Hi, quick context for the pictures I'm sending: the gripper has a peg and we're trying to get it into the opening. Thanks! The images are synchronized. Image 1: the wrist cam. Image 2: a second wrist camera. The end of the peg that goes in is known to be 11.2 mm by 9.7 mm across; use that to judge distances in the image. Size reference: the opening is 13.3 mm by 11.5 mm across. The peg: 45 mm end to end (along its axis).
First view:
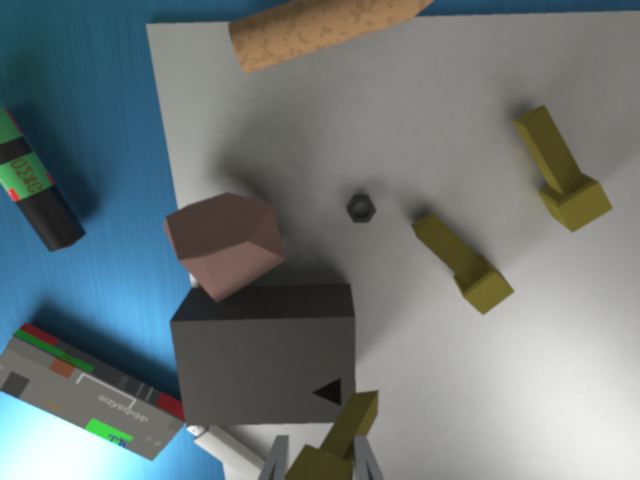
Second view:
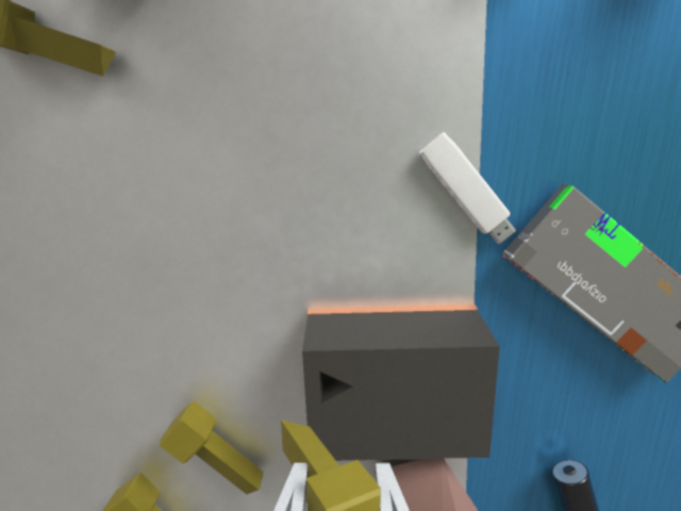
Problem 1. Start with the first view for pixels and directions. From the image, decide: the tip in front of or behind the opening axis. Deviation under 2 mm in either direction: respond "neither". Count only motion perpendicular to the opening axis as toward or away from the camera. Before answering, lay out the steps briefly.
The first view: tip at x=369, y=398, opening at x=331, y=392
The second view: tip at x=290, y=431, opening at x=331, y=387
Let g be the gap along the axis, d the offset away from the first view's camera, and s the offset to the right in the first view
s ≈ 13.7 mm
In the first view it looks 2.3 mm out along the axis: 0.62 g + 0.78 d - 0.05 s = 2.3
In the second view it looks 14.4 mm out along the axis: 0.57 g - 0.81 d + 0.11 s = 14.4
Solving: g = 13.2 mm, d = -6.6 mm
So: in front

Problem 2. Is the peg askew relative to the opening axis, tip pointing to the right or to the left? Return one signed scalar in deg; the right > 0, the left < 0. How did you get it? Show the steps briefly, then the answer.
Tip at x=369, y=398
30 mm back along its center line: x=331, y=468
If it were straight, that would be at x=380, y=470
The difference has a component of 49.1 px to the left
At about 3.51 px/mm, that's 49.1 / 3.51 = 14.0 mm
Its back end leans asin(14.0 / 30) = 28° that way, so its tip points to the right
So: +28

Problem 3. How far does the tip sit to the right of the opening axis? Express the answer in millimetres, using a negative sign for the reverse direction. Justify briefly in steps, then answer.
Tip at x=369, y=398, opening at x=331, y=392
Gap along the axis ≈ 13.2 mm
Pushed straight in, it lands at x=366, y=374
Its miss has a component of 36.5 px to the right
Scale that way ≈ 2.66 px/mm
Offset = 36.5 / 2.66 = 13.7 mm
So: +13.7

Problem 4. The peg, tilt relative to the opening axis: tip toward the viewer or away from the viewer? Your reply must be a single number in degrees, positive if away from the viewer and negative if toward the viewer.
-4
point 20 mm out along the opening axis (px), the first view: x=332, y=431
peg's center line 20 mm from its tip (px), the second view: x=315, y=467
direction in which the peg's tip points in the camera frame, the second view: [-0.45, -0.20, 0.87]
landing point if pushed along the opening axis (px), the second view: x=294, y=406
